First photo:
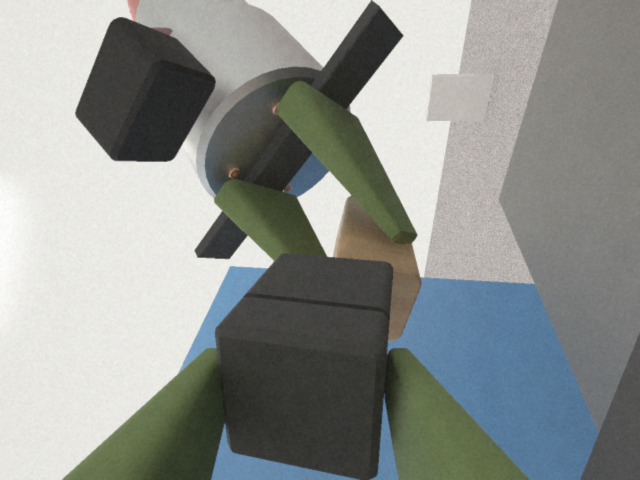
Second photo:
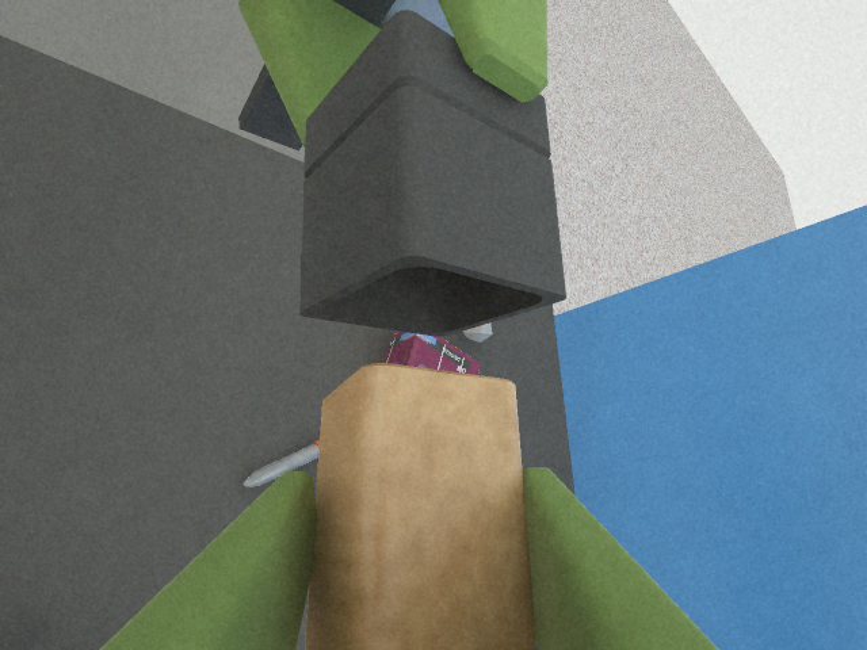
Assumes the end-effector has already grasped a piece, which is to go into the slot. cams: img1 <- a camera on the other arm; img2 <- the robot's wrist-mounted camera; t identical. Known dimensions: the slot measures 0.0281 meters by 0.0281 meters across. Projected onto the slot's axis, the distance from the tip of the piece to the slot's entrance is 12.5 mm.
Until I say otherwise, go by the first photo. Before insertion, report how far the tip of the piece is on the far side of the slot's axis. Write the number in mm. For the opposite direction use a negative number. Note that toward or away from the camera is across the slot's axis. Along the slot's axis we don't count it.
2

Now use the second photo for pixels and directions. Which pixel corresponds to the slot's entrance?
(429, 306)

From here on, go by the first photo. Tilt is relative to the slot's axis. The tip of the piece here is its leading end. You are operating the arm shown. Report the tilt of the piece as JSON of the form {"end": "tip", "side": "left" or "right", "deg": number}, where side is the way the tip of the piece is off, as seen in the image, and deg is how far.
{"end": "tip", "side": "right", "deg": 6.7}

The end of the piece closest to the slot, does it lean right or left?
It leans right.

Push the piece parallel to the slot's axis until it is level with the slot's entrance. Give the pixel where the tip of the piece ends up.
(365, 323)

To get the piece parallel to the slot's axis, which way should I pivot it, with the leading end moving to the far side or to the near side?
near side

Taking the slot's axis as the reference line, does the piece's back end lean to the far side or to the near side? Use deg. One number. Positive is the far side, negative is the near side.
-4.7

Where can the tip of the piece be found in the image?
(369, 302)

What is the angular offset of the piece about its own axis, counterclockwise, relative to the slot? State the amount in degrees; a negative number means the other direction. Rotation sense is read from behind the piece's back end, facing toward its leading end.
12.5

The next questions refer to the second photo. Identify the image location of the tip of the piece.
(414, 391)

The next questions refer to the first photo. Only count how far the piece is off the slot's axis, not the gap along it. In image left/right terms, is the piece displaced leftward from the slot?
No

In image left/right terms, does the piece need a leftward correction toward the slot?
Yes

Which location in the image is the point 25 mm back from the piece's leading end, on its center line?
(369, 263)

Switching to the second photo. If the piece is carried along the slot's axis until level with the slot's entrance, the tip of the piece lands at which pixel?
(412, 322)

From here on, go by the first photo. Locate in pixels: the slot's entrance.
(332, 309)

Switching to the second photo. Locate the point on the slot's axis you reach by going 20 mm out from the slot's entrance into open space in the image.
(434, 433)

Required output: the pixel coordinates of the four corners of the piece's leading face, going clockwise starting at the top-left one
(321, 401), (368, 360), (519, 380), (445, 412)

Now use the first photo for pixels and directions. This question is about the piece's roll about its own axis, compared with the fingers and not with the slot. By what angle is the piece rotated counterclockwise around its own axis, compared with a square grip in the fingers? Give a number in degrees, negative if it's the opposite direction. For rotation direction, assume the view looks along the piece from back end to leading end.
-26.7
